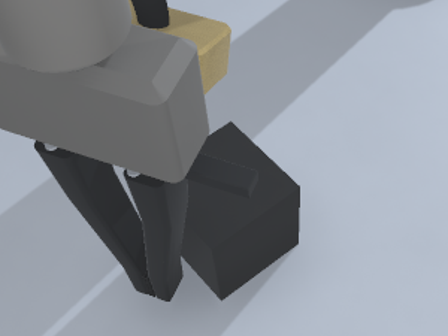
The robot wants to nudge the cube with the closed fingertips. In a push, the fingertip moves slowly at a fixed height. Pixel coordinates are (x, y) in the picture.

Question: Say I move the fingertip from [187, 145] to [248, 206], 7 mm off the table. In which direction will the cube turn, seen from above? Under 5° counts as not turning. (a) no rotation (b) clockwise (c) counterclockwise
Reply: b
